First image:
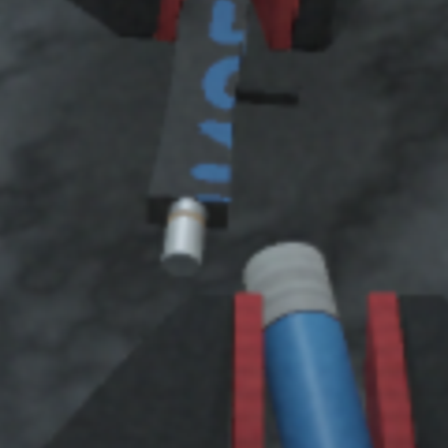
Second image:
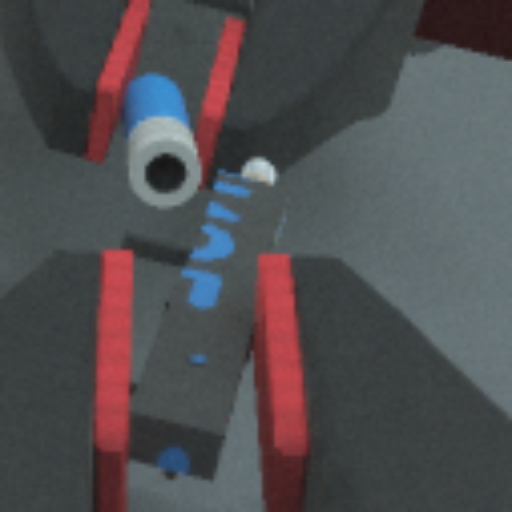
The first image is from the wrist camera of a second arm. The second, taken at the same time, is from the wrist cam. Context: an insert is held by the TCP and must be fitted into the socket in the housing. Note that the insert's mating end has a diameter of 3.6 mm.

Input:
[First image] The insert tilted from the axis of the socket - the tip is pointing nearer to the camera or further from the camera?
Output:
nearer
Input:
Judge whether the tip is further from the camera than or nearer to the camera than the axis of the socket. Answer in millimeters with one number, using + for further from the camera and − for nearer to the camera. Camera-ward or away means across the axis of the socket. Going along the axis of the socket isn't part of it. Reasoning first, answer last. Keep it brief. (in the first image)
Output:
The first image: tip at (181, 264), socket at (284, 269)
The second image: tip at (259, 174), socket at (165, 173)
Let g be the gap along the axis, d the offset away from the first image's camera, and s the offset to the right in the first image
s ≈ -9.3 mm
In the first image it looks 2.7 mm out along the axis: 0.79 g - 0.61 d - 0.03 s = 2.7
In the second image it looks 2.1 mm out along the axis: 0.36 g + 0.8 d - 0.48 s = 2.1
Solving: g = 0.6 mm, d = -3.2 mm
So: -3.2
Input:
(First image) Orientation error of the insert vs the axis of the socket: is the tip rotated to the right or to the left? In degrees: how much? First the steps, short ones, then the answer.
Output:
Tip at (181, 264)
30 mm back along its center line: (208, 57)
If it were straight, that would be at (142, 48)
The difference has a component of 63.0 px to the right
At about 9.37 px/mm, that's 63.0 / 9.37 = 6.7 mm
Its tail end leans asin(6.7 / 30) = 13° that way, so its tip points to the left
So: left, 13 deg
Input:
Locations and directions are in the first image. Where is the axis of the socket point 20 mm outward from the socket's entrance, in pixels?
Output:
(248, 121)
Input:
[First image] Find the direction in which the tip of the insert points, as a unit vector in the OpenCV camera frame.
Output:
[-0.06, 0.72, -0.69]
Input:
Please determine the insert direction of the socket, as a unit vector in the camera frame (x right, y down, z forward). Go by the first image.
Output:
[0.17, 0.75, -0.64]
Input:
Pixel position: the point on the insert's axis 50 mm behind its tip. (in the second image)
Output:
(185, 401)
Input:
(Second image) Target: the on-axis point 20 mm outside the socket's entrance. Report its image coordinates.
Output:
(181, 248)
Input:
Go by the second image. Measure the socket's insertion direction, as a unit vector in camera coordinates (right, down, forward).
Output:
[-0.05, -0.36, 0.93]
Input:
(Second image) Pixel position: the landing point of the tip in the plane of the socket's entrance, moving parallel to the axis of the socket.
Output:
(258, 172)
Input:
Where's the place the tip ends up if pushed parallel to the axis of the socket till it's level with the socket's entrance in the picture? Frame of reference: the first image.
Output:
(182, 269)
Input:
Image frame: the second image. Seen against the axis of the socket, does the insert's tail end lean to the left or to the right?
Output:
left
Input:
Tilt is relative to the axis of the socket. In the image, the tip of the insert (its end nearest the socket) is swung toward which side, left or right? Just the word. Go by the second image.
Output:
right
